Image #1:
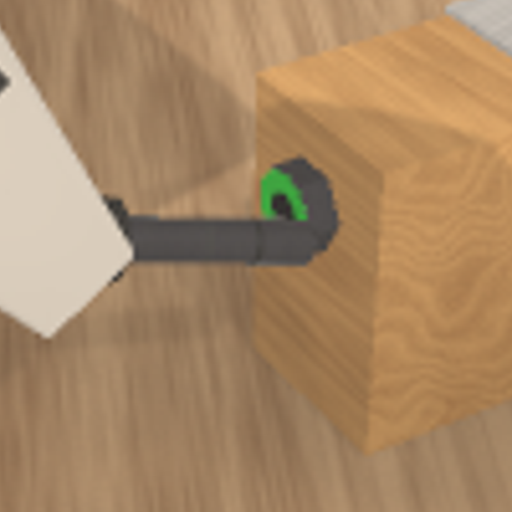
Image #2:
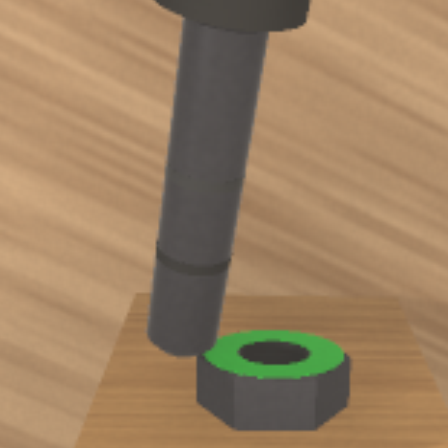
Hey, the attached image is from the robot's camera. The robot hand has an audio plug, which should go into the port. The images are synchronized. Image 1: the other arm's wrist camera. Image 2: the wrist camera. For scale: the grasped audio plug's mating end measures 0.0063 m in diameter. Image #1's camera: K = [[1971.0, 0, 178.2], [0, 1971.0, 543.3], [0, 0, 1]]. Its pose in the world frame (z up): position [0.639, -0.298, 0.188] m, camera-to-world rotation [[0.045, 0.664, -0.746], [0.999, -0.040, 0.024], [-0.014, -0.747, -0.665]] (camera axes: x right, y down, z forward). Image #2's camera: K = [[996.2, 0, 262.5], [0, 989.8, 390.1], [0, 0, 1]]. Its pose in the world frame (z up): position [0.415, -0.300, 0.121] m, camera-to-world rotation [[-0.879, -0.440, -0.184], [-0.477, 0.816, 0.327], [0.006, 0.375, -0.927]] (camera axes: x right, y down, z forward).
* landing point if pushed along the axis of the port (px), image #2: (180, 351)

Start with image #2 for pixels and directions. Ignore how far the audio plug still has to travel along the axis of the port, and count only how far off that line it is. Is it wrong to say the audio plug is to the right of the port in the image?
Yes

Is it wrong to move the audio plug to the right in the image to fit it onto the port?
No
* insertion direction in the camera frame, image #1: [0.87, -0.34, 0.36]

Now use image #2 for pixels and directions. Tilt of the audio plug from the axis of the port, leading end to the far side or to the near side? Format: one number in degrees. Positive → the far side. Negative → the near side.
15

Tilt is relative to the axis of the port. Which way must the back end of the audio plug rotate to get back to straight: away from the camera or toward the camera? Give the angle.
Away from the camera, 15°
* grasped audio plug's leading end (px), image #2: (180, 343)
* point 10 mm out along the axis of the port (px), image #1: (223, 233)
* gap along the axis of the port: 1 mm
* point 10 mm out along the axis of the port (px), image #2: (277, 244)
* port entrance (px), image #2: (274, 352)
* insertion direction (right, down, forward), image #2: [-0.02, 0.93, 0.37]
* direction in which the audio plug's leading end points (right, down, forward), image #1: [0.90, -0.05, 0.42]
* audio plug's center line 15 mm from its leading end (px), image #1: (214, 241)
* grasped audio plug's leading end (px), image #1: (311, 242)
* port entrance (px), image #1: (283, 213)
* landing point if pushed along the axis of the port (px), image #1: (316, 240)
